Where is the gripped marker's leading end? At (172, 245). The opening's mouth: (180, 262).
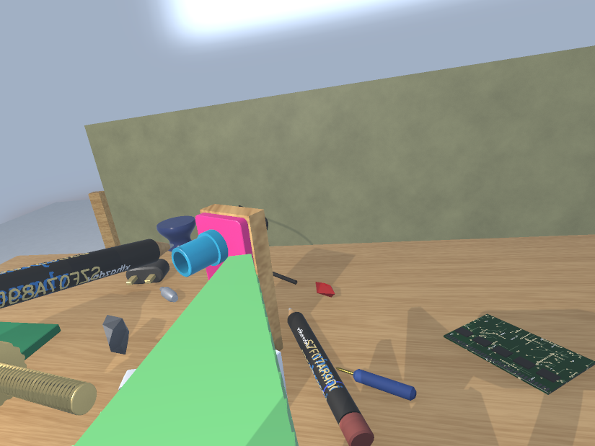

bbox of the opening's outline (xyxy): [173, 251, 188, 273]
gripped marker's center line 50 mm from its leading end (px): (106, 262)
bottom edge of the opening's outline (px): (186, 273)
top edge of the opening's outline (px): (175, 252)
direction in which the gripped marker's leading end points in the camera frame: [0.51, -0.22, 0.83]
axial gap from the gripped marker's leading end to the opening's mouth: 2.4 mm
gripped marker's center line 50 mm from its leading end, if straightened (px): (98, 277)
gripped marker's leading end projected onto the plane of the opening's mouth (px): (175, 243)
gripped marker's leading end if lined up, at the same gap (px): (177, 264)

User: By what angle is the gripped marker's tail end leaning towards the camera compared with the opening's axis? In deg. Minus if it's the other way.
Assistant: 16.7

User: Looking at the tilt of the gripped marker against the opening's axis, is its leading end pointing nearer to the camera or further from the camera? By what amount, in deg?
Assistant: further, 16.7°

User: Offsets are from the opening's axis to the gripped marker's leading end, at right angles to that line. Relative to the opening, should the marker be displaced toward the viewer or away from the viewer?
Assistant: Away from the viewer

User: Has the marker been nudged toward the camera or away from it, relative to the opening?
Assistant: Toward it

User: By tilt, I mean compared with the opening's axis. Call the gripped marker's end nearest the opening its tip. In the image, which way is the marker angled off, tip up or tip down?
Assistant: Tip down

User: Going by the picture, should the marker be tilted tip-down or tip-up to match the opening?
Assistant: tip-up
